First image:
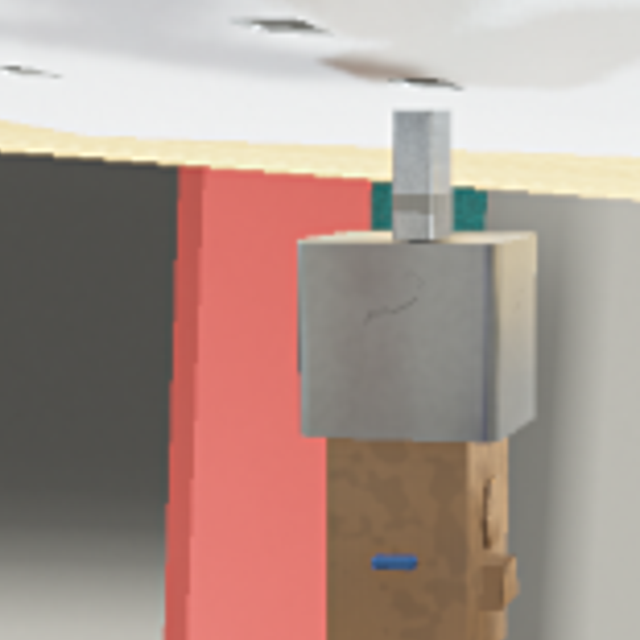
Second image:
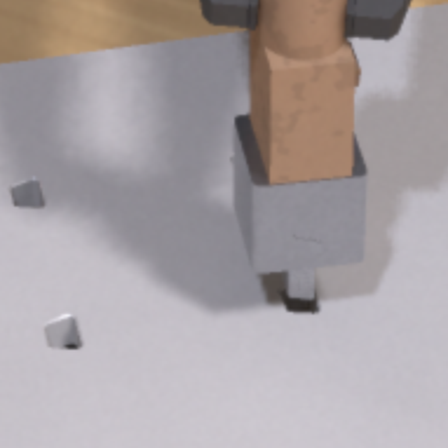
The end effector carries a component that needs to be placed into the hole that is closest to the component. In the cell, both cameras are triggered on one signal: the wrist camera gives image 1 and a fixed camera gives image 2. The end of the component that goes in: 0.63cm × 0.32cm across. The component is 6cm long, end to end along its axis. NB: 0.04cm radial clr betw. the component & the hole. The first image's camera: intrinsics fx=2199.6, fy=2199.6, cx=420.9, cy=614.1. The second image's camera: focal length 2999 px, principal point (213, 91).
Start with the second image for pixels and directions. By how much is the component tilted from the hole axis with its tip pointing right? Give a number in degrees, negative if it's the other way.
-2.6
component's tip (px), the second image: (297, 285)
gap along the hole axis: 0.17 cm
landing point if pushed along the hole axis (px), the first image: (422, 83)
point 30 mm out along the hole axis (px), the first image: (402, 526)
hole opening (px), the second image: (298, 297)
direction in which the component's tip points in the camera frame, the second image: [0.00, 0.82, 0.58]
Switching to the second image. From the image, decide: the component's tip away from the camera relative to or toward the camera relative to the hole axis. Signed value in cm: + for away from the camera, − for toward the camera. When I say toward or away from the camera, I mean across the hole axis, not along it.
+0.02
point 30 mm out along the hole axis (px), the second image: (291, 90)
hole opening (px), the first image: (424, 84)
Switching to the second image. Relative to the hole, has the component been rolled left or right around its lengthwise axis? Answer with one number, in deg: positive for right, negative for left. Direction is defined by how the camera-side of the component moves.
-1.4
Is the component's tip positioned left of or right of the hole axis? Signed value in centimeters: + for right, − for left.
-0.02
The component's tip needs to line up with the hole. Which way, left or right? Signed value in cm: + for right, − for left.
+0.02
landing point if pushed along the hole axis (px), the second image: (297, 297)
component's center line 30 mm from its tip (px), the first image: (419, 547)
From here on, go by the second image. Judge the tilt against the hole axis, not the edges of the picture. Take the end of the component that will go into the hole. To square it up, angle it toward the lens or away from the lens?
Toward the lens
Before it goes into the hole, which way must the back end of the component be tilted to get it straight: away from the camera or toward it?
The back end must be tilted 3.8° away from the camera.
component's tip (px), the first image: (420, 109)
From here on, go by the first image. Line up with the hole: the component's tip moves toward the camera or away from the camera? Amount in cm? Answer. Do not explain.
away, 0.01 cm
